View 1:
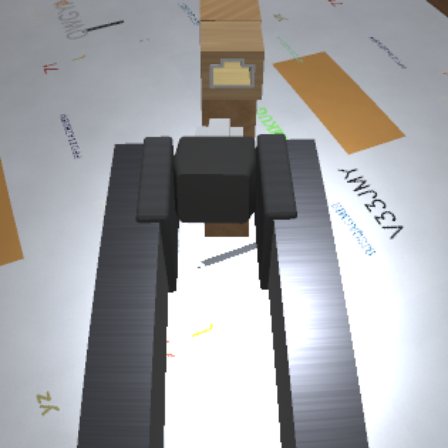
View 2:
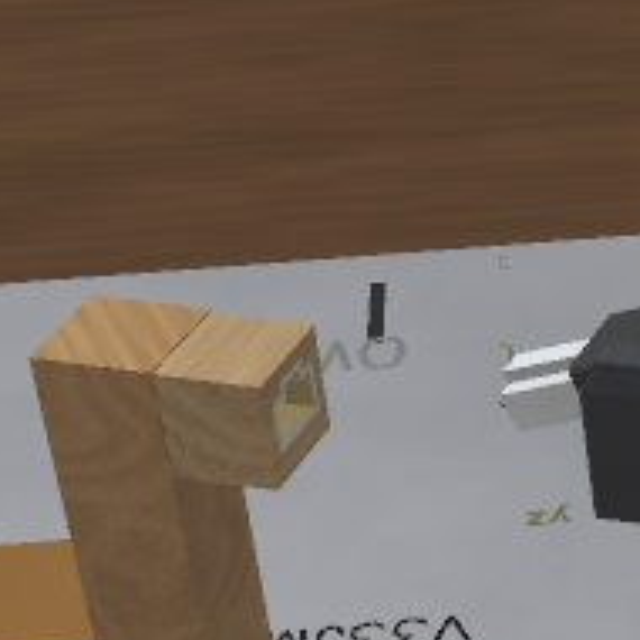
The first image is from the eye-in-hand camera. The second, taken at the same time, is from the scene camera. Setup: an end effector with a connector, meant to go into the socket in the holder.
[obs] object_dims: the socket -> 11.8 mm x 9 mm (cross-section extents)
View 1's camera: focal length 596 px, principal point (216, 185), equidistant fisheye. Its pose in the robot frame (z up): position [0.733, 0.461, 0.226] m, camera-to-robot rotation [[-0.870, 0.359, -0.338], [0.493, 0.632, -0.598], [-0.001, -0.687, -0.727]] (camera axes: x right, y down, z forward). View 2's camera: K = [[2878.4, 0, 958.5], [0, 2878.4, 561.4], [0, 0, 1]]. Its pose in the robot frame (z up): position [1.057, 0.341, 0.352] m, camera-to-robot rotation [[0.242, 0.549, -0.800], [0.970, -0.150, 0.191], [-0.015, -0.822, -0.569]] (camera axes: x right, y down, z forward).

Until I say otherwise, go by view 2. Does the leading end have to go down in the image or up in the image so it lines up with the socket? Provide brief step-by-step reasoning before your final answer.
Leading end at (524, 393), socket at (296, 407)
Gap along the axis ≈ 41.8 mm
Pushed straight in, it lands at (272, 361)
Its miss has a component of 42.5 px up in the image
Scale that way ≈ 6.38 px/mm
Offset = 42.5 / 6.38 = 6.7 mm
=> Down

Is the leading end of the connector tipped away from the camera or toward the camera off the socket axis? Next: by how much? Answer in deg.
Away, 15°

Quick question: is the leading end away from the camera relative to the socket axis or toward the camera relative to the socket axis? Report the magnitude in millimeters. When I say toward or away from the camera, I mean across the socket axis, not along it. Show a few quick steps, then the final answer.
View 2: leading end at (524, 393), socket at (296, 407)
View 1: leading end at (220, 138), socket at (232, 76)
Let g be the gap along the axis, d the offset away from view 2's camera, and s the offset downward in view 2
s ≈ -6.7 mm
In view 2 it looks 33.3 mm out along the axis: 0.9 g + 0.43 d = 33.3
In view 1 it looks -4.1 mm across the axis (right is positive): 0.79 d - 0.61 s = -4.1
Solving: g = 42.0 mm, d = -10.4 mm
=> Toward, 10.4 mm

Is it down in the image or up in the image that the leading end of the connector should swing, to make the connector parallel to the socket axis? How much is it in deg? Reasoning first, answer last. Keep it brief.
Leading end at (524, 393)
10 mm back along its center line: (578, 382)
If it were straight, that would be at (586, 401)
The difference has a component of 17.7 px up in the image
At about 6.64 px/mm, that's 17.7 / 6.64 = 2.7 mm
Its back end leans asin(2.7 / 10) = 16° that way, so its leading end points down in the image
=> Up, 16°
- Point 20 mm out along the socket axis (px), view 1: (234, 116)
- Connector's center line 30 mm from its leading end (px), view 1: (214, 190)
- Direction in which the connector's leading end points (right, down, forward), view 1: [0.05, -0.43, 0.90]
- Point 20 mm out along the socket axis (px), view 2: (413, 422)
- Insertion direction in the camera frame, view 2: [-0.97, -0.13, 0.21]
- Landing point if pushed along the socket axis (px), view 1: (216, 46)

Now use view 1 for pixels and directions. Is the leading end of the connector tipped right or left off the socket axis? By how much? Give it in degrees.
Right, 3°
